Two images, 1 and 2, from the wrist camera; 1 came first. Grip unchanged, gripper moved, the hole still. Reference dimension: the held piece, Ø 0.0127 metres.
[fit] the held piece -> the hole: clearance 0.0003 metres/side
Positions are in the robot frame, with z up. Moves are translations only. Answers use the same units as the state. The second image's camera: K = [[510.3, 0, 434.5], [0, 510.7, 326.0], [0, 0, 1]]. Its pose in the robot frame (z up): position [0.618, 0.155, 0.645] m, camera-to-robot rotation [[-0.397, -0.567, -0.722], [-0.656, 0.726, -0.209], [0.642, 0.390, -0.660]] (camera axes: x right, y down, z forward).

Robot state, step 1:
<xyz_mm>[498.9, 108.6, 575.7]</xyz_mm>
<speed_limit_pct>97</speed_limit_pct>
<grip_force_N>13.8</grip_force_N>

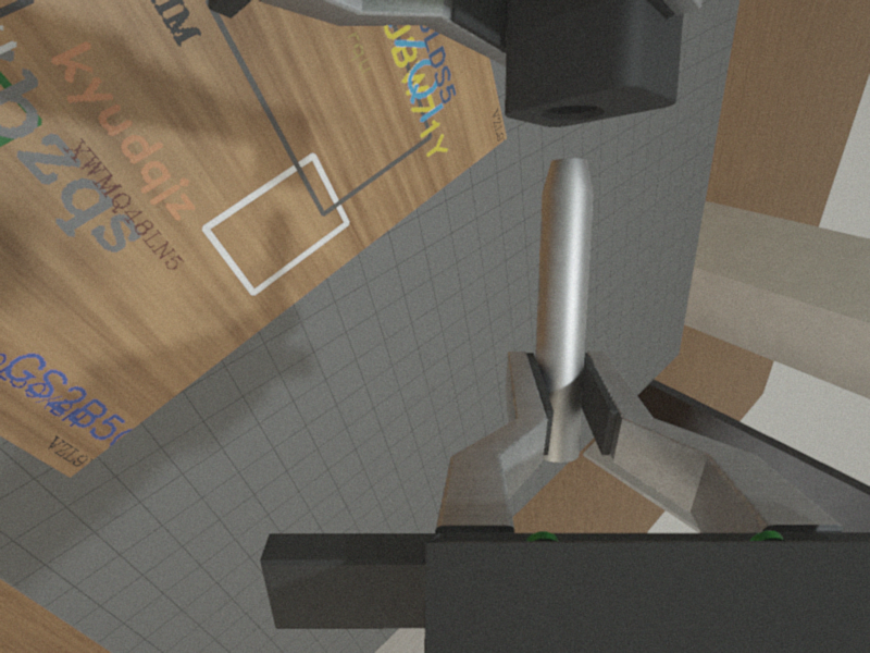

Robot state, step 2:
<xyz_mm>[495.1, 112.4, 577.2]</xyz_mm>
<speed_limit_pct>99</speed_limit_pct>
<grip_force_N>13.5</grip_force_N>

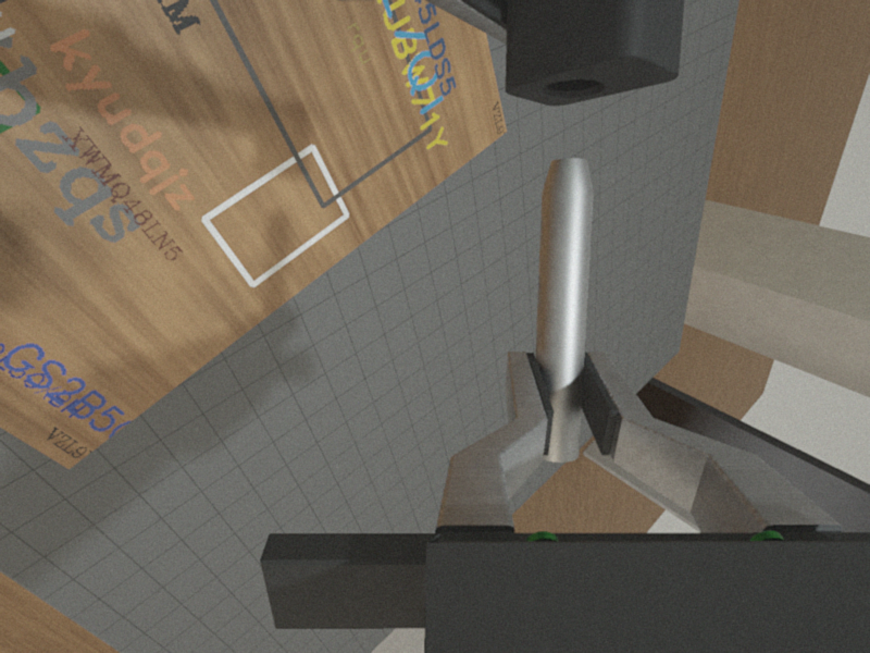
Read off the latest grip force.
13.5 N

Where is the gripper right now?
[495.1, 112.4, 577.2]

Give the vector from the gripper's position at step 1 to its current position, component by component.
[-3.8, 3.8, 1.5]
